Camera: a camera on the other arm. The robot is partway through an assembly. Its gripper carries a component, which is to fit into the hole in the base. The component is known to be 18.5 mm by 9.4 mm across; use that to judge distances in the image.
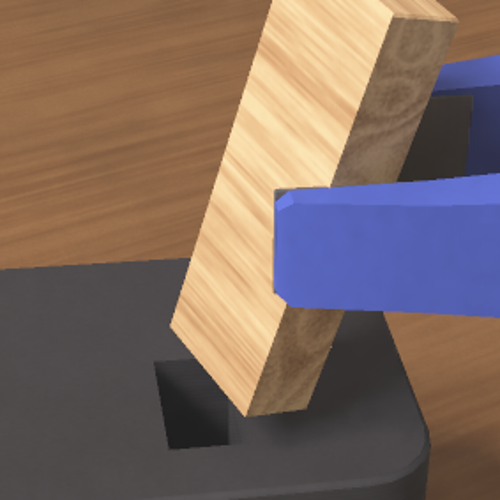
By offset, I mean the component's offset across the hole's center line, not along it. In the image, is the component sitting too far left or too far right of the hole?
Right

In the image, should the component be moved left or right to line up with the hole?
Left

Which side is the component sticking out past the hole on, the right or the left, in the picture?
right

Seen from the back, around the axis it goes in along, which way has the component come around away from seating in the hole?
Counterclockwise

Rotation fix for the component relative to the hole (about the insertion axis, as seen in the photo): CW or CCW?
CW

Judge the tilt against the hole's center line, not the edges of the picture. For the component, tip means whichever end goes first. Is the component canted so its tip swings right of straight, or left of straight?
Left

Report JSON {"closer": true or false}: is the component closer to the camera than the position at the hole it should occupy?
{"closer": true}

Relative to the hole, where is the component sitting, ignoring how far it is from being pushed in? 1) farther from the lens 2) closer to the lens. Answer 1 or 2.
2

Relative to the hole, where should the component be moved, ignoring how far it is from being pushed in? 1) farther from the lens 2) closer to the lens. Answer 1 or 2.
1

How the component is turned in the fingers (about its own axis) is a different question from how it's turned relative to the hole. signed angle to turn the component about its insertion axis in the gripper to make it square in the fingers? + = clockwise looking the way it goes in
+24°

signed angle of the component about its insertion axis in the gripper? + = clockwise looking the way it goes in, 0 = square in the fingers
-24°

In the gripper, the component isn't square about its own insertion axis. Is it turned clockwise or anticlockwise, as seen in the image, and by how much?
anticlockwise, 24°
